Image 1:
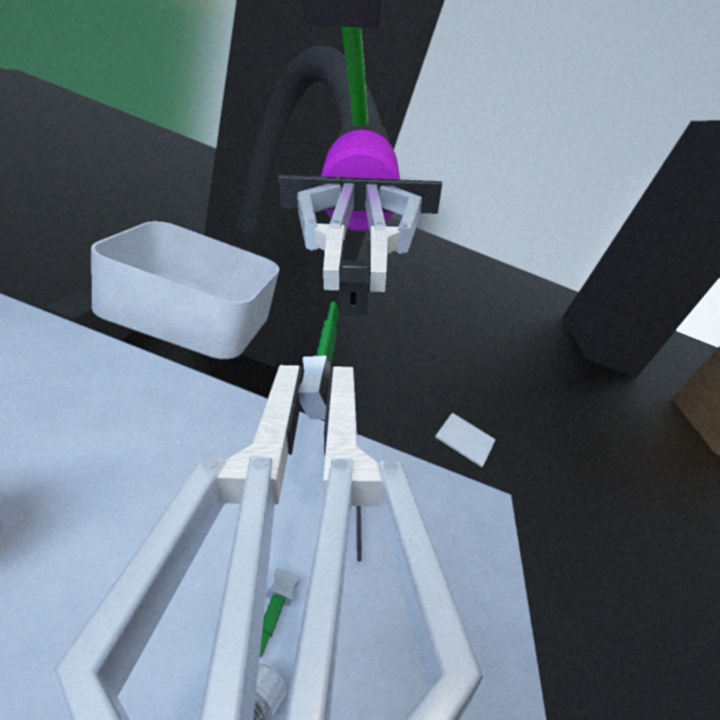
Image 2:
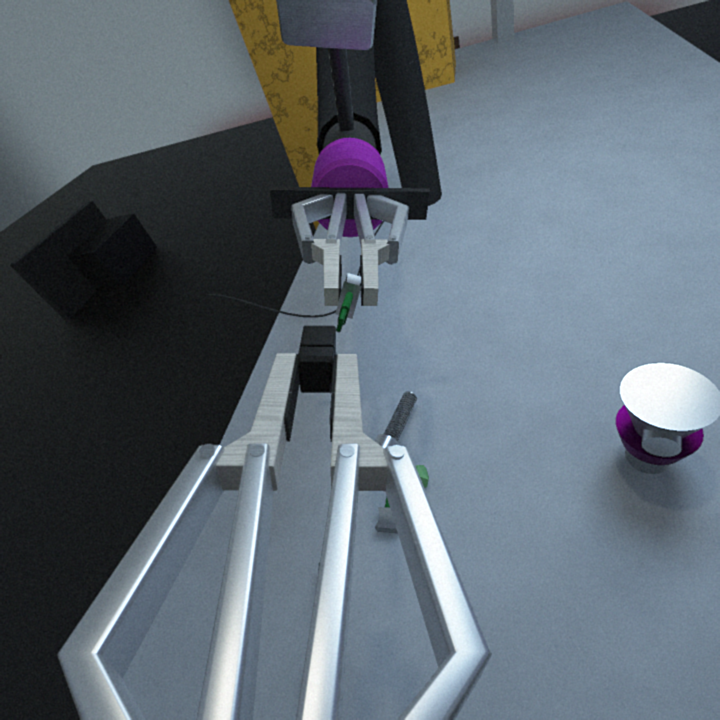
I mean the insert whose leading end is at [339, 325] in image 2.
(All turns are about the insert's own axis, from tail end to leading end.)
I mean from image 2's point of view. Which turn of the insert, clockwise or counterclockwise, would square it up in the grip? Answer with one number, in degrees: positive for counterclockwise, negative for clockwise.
14
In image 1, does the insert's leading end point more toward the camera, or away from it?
away
